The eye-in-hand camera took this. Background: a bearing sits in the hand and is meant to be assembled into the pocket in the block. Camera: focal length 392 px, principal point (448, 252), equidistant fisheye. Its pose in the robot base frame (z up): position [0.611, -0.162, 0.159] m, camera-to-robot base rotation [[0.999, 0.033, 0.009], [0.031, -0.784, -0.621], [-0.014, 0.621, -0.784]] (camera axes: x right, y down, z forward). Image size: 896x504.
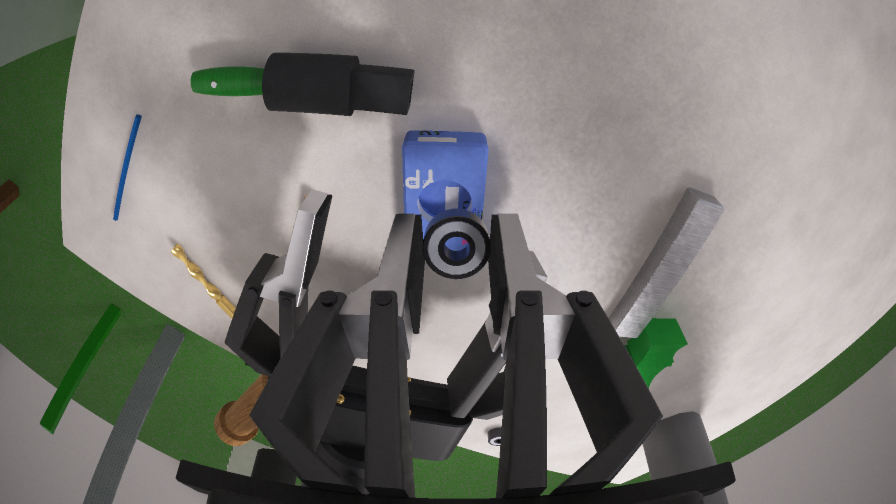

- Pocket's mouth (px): (444, 204)
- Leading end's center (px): (456, 239)
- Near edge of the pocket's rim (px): (444, 180)
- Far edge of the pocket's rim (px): (444, 226)
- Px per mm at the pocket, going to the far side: 2.0
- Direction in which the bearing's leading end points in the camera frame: [0.01, -0.39, 0.92]
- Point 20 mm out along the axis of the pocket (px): (443, 231)
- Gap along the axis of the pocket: 31.0 mm
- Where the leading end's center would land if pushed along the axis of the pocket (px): (456, 196)
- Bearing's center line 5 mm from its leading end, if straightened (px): (456, 248)

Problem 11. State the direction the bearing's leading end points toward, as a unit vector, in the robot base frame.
[0.00, -0.26, -0.96]

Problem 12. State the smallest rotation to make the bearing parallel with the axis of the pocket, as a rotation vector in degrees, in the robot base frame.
[15, 0, 0]

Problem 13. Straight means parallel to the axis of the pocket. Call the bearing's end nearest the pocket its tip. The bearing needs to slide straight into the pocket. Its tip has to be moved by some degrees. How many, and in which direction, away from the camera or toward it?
15 degrees, toward the camera.

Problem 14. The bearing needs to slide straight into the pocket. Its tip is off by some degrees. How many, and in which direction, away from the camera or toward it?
15 degrees, away from the camera.

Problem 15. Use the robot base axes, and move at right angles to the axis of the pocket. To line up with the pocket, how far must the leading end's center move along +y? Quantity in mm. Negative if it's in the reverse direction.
-4.2

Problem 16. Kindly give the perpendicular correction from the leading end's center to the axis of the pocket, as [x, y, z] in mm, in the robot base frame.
[-4.7, -4.2, 0.0]

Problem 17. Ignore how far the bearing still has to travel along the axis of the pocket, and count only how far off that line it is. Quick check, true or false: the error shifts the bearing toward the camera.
True

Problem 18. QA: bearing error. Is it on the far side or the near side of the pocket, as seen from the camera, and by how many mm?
Near side, 4.1 mm

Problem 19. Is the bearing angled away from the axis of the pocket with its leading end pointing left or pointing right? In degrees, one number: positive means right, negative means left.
0

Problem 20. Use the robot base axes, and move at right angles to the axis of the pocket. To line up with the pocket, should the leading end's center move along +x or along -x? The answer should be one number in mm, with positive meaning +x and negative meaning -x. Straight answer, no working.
-4.7
